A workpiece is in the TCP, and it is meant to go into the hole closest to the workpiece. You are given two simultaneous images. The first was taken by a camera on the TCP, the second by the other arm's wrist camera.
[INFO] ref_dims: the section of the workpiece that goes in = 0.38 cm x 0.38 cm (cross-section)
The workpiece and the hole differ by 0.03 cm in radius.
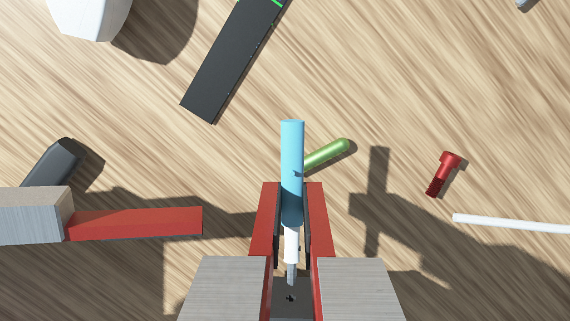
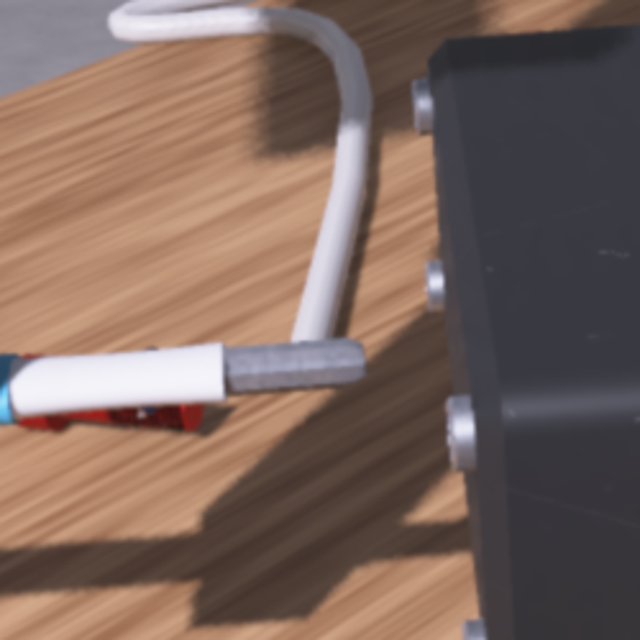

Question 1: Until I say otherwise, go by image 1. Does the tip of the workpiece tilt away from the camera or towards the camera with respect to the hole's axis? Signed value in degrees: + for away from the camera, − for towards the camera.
0
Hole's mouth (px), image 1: (291, 297)
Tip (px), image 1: (291, 283)
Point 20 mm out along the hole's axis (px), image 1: (291, 258)
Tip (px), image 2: (364, 361)
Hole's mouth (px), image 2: (457, 357)
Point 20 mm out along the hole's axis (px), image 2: (214, 376)
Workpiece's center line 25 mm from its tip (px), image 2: (61, 385)
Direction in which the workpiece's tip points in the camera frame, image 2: [1.00, -0.08, 0.01]
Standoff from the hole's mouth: 0.76 cm
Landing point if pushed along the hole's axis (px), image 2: (456, 354)
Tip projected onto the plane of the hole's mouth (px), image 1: (291, 298)
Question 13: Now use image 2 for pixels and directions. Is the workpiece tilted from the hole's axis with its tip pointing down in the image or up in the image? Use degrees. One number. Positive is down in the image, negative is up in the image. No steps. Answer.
0
